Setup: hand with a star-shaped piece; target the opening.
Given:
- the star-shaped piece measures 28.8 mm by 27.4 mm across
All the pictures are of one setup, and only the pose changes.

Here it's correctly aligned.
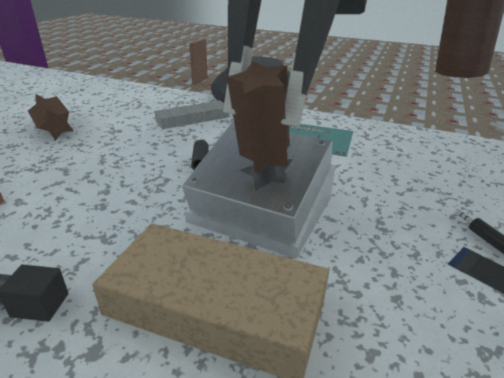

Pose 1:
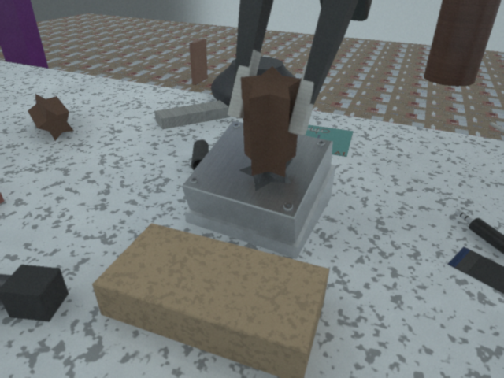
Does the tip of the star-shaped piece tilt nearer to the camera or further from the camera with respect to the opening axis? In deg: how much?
2 degrees further

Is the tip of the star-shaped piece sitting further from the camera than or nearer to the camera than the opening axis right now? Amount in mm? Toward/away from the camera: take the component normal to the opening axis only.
1.8 mm nearer

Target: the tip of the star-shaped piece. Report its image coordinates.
[269, 160]

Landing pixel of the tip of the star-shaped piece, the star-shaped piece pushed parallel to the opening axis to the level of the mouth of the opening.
[270, 172]

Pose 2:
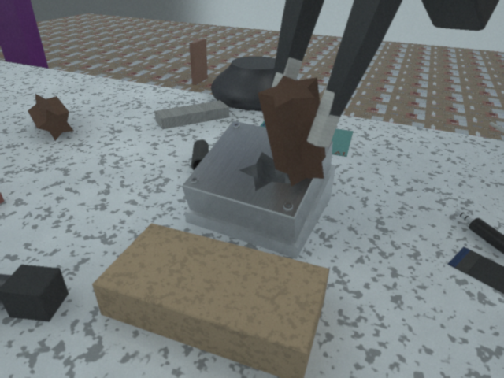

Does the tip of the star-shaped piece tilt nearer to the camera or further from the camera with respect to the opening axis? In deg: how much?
3 degrees nearer

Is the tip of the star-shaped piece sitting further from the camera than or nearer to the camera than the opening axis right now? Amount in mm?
5.2 mm nearer

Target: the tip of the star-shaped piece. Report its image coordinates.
[302, 168]

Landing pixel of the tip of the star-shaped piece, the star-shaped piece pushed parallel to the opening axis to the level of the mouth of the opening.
[302, 175]

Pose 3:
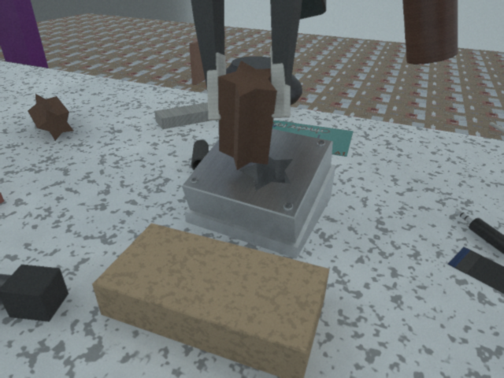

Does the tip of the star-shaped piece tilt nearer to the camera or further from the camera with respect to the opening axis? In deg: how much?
5 degrees further

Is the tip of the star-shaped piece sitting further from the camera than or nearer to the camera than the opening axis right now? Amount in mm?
6.7 mm further

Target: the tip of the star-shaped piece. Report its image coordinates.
[245, 152]

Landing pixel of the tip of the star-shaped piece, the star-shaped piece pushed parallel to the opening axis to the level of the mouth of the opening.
[247, 165]

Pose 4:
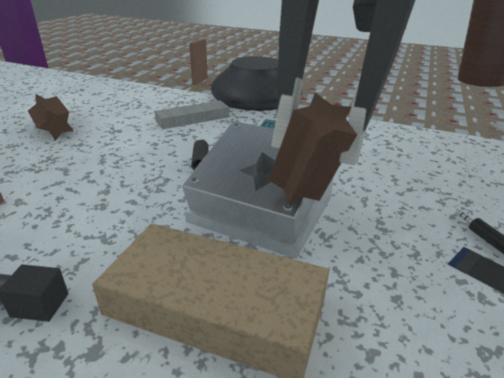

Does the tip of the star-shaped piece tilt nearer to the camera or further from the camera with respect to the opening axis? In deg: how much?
6 degrees further

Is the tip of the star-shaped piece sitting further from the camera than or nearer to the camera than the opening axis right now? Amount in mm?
17.1 mm nearer

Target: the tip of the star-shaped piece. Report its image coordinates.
[296, 184]

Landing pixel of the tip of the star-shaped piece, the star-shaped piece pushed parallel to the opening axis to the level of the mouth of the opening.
[296, 190]

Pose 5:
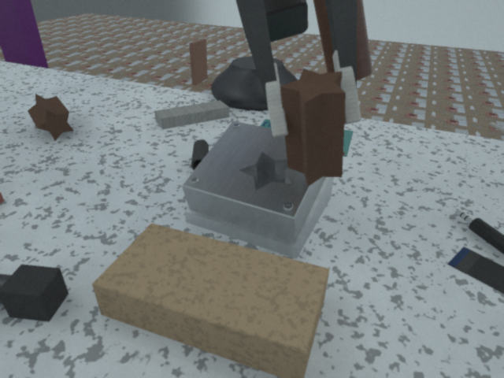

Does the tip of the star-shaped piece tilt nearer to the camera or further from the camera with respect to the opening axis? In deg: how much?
1 degree nearer

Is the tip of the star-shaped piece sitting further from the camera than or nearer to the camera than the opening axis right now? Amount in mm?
10.6 mm nearer

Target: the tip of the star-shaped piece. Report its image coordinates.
[316, 166]

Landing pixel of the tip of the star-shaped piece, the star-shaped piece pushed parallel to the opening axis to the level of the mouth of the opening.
[316, 182]

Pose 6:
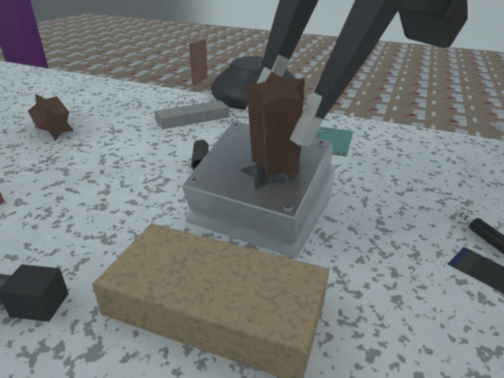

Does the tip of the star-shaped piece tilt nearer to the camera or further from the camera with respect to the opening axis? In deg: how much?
1 degree further

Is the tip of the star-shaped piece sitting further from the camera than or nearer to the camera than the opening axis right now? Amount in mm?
1.9 mm further

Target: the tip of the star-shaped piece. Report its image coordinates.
[278, 162]

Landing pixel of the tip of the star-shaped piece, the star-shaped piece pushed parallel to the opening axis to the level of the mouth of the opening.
[278, 167]

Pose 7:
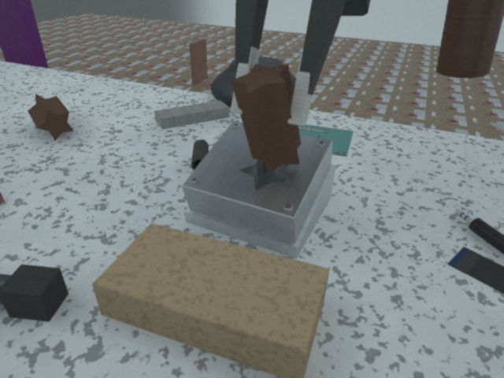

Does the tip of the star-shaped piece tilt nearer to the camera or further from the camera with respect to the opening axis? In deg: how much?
3 degrees nearer

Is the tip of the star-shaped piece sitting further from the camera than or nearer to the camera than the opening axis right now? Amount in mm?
1.9 mm further

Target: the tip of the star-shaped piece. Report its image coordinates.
[278, 155]

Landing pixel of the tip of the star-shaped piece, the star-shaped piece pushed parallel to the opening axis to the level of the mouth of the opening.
[279, 167]
